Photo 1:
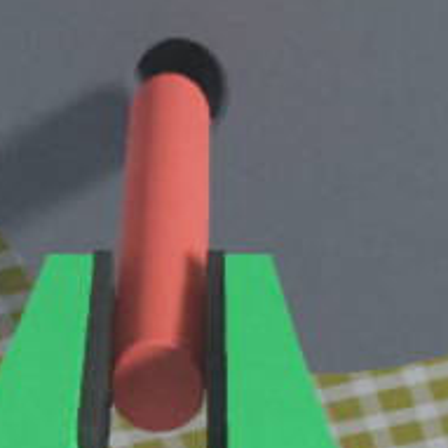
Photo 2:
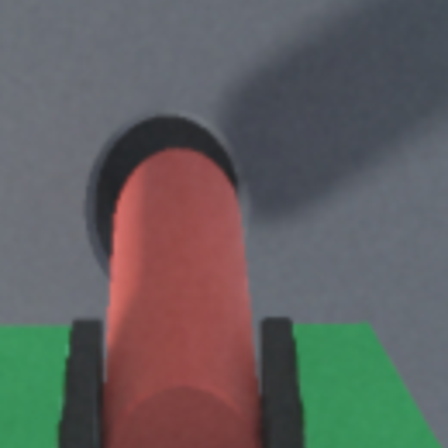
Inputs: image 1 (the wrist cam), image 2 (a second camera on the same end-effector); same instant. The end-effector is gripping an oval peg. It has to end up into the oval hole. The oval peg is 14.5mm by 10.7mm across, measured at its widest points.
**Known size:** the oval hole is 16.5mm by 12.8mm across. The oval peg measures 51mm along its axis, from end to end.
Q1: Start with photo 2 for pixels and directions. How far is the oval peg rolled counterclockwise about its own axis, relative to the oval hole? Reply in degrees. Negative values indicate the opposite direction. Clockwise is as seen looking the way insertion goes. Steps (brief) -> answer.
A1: Across its tip, its midline runs from (115, 230) to (241, 229)
Matched to the oval hole, that would run from (115, 230) to (241, 229)
So it's rolled about 0°
Final answer: 0

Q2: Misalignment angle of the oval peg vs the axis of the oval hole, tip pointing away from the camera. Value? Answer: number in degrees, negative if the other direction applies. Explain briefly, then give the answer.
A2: Tip at (178, 230)
30 mm back along its center line: (180, 362)
If it were straight, that would be at (180, 363)
The difference has a component of 0.2 px towards the camera
At about 13.23 px/mm, that's 0.2 / 13.23 = 0.0 mm
Its back end leans asin(0.0 / 30) = 0° that way
Final answer: 0
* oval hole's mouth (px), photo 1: (177, 93)
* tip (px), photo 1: (169, 117)
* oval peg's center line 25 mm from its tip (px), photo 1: (164, 235)
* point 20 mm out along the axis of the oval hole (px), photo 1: (173, 182)
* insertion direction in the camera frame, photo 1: [0.01, -0.63, 0.78]
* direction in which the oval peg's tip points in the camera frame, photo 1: [0.01, -0.63, 0.78]
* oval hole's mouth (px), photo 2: (167, 209)
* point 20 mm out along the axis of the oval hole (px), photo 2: (167, 287)
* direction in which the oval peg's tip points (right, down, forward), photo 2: [-0.05, -0.17, 0.98]
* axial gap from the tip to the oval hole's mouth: 5.8 mm
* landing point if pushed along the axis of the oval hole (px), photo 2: (177, 209)
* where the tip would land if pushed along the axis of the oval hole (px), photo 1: (170, 92)
